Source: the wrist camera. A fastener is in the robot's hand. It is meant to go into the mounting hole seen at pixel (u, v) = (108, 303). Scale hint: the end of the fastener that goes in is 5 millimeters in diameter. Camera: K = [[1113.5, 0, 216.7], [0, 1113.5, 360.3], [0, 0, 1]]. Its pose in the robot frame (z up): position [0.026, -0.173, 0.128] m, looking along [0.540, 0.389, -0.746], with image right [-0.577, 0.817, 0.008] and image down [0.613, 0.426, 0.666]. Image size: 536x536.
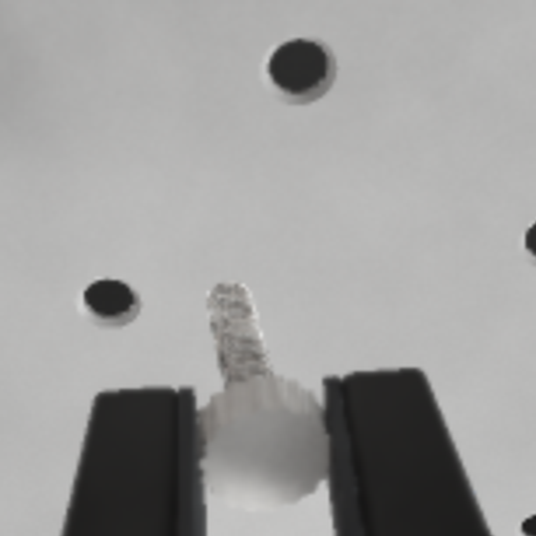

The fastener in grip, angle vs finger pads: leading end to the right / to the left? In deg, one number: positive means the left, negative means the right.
6.0
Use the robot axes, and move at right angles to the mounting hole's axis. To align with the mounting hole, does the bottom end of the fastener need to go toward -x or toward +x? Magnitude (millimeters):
+x, 21.2 mm
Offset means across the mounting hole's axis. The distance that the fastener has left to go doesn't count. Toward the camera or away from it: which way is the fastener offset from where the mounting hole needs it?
Toward
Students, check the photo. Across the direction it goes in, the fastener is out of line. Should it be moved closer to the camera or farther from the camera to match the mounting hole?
Farther
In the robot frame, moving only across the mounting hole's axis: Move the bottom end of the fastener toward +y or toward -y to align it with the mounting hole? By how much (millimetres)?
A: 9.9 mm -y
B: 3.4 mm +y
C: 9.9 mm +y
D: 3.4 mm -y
D
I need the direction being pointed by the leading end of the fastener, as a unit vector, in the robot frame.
[0.14, -0.04, -0.99]
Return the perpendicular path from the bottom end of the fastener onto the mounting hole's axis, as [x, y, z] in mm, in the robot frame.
[21.2, -3.4, 0.0]
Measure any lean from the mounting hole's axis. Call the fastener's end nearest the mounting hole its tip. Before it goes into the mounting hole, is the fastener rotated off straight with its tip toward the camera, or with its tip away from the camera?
It's rotated with its tip away from the camera.
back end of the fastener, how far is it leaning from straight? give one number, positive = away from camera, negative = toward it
-6.0°
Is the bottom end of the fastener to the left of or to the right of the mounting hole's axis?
Right
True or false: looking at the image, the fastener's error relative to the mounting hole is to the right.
True
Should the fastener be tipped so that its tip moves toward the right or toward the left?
Its tip should move toward the right.
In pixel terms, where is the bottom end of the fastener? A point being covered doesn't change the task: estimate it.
[229, 299]
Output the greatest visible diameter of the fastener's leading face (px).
45 px
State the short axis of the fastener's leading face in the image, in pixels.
37 px
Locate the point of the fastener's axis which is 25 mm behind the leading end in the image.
[265, 452]
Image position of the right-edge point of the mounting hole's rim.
[134, 304]
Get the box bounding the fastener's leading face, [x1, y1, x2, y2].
[206, 280, 251, 318]
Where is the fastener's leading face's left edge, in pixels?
[206, 299]
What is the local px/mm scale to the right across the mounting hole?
7.8
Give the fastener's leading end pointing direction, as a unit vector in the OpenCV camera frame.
[-0.12, -0.59, 0.80]
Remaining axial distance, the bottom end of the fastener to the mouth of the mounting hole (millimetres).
18.6 mm
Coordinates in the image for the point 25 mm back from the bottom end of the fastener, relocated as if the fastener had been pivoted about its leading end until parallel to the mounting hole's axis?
[233, 473]
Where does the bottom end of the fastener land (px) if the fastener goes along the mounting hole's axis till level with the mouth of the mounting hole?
[226, 202]
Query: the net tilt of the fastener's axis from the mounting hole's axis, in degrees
8.5°
